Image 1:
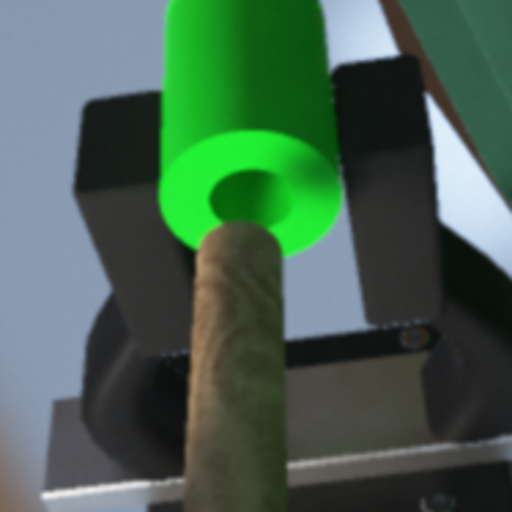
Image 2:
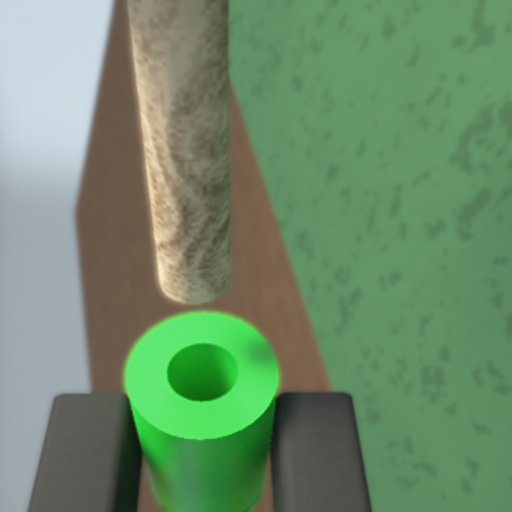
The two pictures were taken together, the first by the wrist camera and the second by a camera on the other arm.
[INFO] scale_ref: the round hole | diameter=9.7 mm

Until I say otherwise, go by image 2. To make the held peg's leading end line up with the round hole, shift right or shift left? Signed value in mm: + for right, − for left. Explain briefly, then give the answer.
Tip at (195,287), round hole at (202,371)
Gap along the axis ≈ 11.3 mm
Pushed straight in, it lands at (199,342)
Its miss has a component of 1.6 px left
Scale that way ≈ 7.34 px/mm
Offset = 1.6 / 7.34 = 0.2 mm
Answer: 0.2
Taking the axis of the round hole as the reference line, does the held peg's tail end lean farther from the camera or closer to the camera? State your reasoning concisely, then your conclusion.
If it were straight, the held peg would be seen about 43° from end-on
It's seen about 50° from end-on
Its tail end leans 50 - 43 = 7° farther from the camera, so its tip points closer to the camera
Answer: Farther
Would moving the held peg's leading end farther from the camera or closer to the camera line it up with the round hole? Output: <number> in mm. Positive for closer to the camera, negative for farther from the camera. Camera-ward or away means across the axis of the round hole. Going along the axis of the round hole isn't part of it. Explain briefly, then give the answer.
Image 2: tip at (195,287), round hole at (202,371)
Image 1: tip at (240,247), round hole at (251,200)
Let g be the gap along the axis, d the offset away from image 2's camera, and s the offset to the right in image 2
s ≈ -0.2 mm
In image 2 it looks 10.5 mm out along the axis: 0.57 g + 0.82 d = 10.5
In image 1 it looks 4.7 mm out along the axis: 0.71 g - 0.69 d - 0.16 s = 4.7
Solving: g = 11.4 mm, d = 4.9 mm
Answer: 4.9
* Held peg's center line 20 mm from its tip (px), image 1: (238,390)
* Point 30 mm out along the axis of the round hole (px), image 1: (259,422)
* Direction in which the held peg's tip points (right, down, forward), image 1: [-0.04, -0.74, 0.67]
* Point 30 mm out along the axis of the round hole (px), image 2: (191,189)
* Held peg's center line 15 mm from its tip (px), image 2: (189,178)
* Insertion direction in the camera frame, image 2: [-0.02, 0.62, 0.78]
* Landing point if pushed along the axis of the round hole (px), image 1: (238,170)
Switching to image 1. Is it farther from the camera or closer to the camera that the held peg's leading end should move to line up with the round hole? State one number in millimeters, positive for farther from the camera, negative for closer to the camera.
4.7
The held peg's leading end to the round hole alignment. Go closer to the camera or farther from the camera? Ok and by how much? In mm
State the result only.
4.7 mm farther
